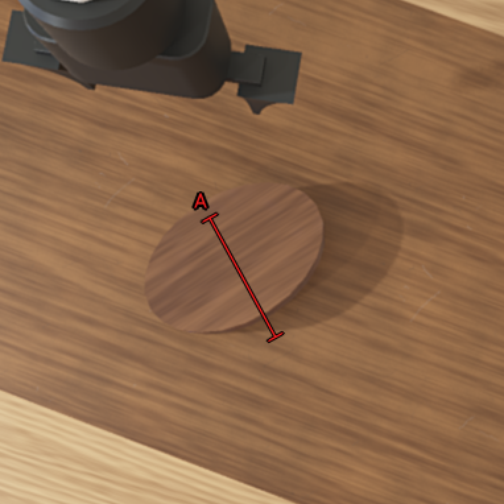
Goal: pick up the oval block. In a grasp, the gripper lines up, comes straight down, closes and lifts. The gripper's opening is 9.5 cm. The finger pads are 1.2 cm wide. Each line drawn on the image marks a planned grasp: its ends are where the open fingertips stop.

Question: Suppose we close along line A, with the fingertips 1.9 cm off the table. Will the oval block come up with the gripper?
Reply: No.
